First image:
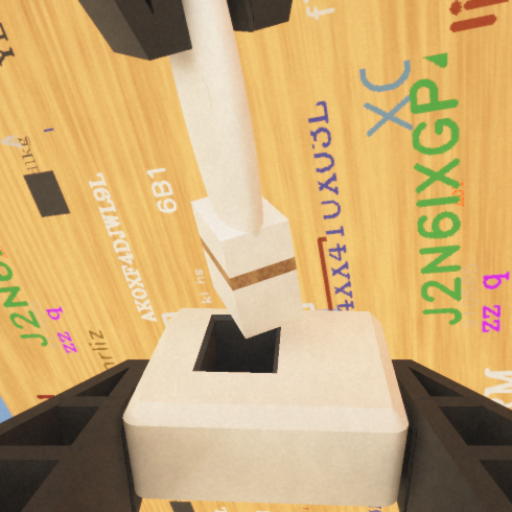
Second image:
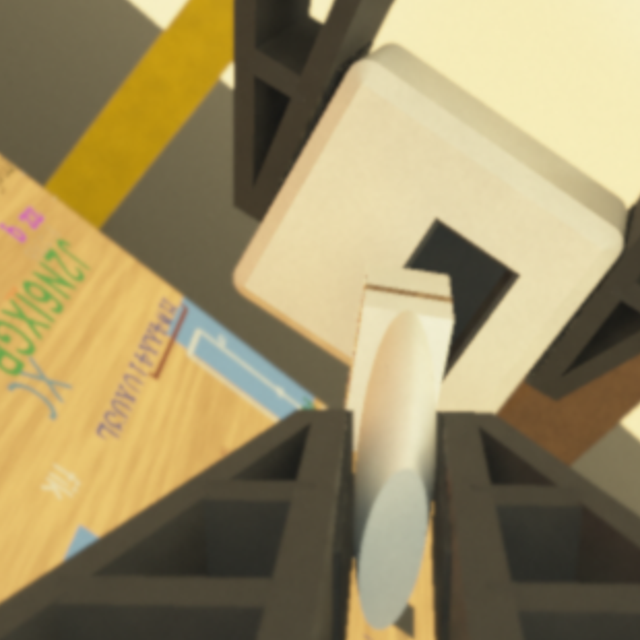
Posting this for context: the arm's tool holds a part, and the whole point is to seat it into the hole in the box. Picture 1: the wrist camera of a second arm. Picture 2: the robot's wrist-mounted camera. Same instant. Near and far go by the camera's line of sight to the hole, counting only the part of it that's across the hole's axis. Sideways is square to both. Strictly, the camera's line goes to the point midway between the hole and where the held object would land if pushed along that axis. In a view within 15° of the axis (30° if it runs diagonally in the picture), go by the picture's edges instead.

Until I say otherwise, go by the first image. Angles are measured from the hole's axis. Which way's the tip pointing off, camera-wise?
Away from the camera.
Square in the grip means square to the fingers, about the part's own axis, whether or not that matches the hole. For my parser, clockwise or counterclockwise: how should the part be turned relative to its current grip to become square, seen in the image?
counterclockwise
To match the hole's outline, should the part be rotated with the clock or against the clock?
with
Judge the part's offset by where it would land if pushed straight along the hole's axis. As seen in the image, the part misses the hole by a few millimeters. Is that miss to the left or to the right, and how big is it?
To the right, 3 mm
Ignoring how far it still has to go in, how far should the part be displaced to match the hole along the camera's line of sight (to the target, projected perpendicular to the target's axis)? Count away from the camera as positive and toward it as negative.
-3 mm
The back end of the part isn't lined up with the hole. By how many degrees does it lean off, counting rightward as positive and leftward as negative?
-10°
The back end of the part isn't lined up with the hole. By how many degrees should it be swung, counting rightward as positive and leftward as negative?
+10°
